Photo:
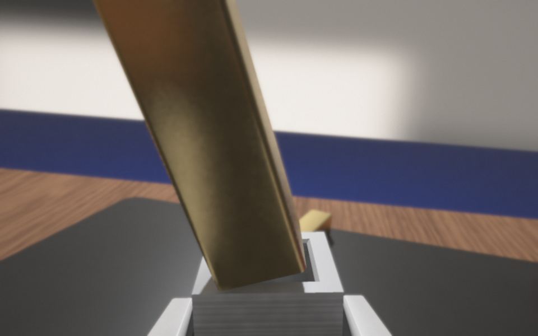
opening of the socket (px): [267, 258]
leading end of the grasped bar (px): [260, 252]
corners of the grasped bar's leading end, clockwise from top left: [222, 236], [298, 218], [307, 271], [216, 292]
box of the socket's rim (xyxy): [219, 240, 315, 281]
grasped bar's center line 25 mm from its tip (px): [228, 159]
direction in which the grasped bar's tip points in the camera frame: [0.26, 0.85, 0.45]
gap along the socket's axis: 4.6 mm
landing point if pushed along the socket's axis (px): [261, 270]
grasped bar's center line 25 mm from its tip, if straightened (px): [258, 147]
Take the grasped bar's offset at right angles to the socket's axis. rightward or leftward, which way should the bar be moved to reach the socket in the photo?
rightward
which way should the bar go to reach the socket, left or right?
right
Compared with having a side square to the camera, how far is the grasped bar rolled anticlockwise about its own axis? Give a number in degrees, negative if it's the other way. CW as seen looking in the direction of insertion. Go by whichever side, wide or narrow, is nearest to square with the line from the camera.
-11
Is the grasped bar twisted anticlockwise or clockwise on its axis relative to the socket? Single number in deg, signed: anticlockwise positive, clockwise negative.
-1
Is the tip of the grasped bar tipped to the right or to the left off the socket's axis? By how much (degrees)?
15° right
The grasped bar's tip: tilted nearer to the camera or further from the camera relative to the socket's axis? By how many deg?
13° further
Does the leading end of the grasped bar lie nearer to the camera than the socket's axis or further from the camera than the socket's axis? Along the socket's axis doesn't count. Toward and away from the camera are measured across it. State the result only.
nearer
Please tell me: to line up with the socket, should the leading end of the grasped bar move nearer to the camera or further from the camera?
further
